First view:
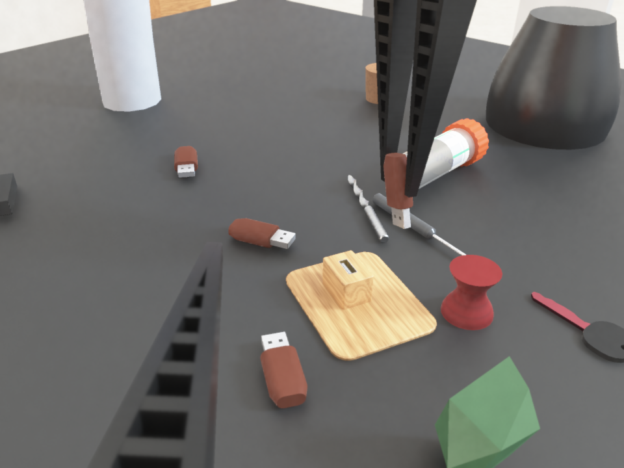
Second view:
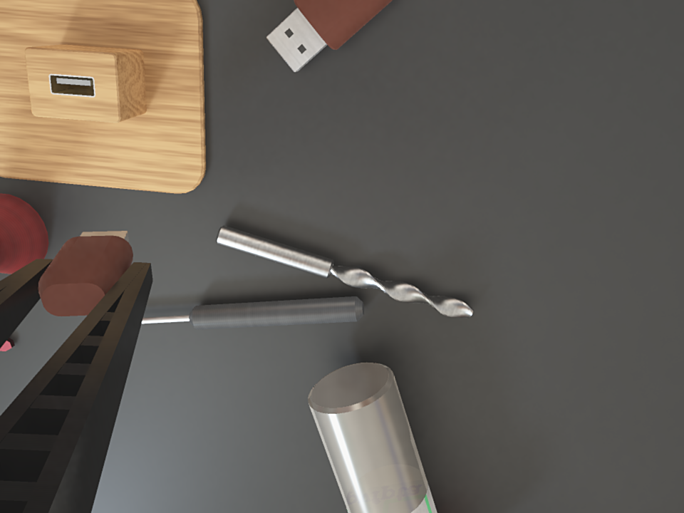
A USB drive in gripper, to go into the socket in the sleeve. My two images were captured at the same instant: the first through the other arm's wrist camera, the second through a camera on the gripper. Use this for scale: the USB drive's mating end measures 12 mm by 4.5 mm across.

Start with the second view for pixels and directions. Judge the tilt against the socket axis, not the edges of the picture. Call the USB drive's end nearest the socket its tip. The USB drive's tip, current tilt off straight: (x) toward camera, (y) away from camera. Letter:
y
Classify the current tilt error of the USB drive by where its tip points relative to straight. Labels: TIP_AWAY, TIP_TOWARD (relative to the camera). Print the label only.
TIP_AWAY
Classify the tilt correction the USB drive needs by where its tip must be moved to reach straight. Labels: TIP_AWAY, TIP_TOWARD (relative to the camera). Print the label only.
TIP_TOWARD
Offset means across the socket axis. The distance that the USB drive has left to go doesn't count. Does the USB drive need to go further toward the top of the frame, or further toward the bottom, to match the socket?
Further toward the top
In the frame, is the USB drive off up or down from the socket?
down
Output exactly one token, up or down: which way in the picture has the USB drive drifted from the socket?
down
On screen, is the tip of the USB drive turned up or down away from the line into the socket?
up
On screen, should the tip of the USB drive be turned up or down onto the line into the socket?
down
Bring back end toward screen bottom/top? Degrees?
Toward screen top, 7°
